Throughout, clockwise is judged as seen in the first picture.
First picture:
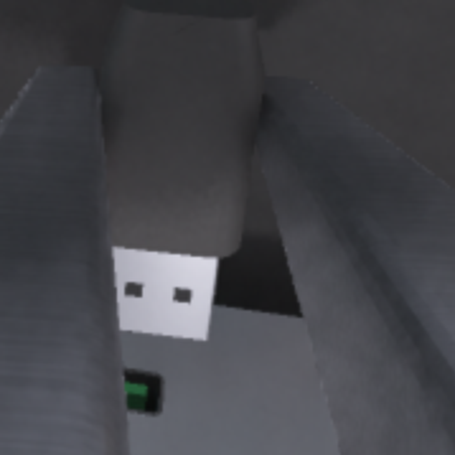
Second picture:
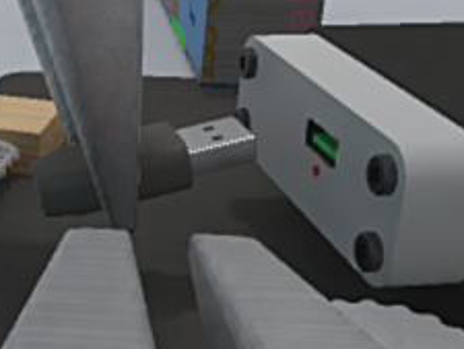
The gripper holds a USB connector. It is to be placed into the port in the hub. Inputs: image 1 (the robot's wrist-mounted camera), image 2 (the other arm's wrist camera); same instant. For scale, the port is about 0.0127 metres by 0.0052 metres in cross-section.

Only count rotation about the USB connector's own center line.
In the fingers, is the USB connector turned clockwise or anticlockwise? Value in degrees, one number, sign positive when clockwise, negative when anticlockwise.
4
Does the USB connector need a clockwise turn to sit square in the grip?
no
